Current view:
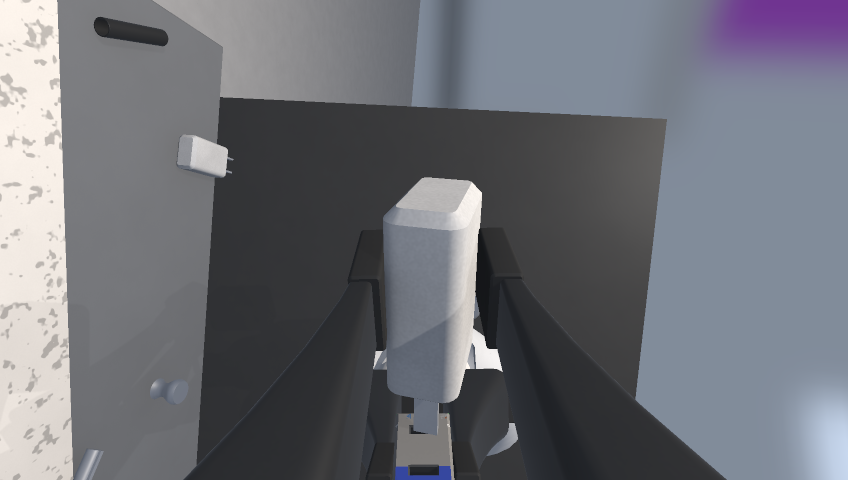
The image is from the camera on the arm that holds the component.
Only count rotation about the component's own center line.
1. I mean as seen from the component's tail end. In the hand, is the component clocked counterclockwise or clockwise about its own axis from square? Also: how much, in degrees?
Clockwise, 14.6 degrees
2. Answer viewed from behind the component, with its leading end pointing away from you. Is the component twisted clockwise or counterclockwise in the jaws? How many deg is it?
Clockwise, 14.6 degrees
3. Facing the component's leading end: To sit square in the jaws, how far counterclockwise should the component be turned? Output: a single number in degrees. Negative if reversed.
-14.6
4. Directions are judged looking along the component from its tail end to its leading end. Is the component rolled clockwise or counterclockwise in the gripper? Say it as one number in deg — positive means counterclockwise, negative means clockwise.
-14.6
